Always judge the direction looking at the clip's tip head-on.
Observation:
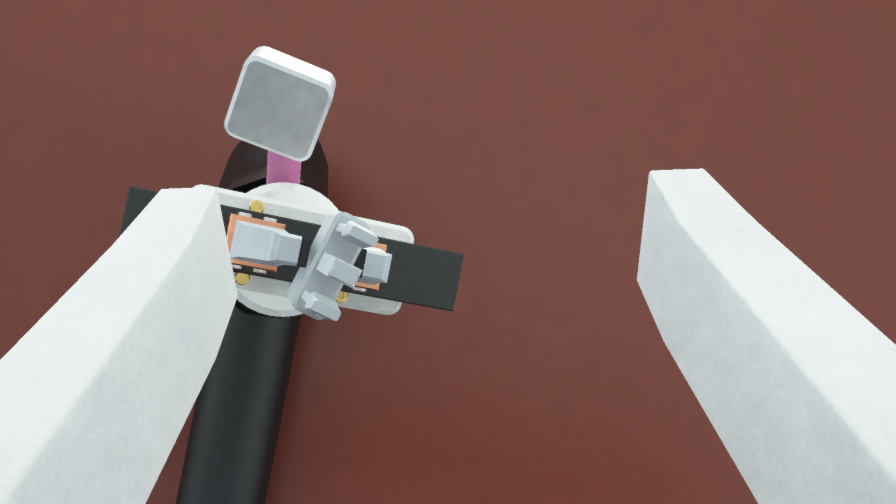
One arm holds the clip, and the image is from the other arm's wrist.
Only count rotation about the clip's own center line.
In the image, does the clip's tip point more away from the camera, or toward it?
Toward
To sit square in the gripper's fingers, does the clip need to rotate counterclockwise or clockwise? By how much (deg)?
Counterclockwise, 16°
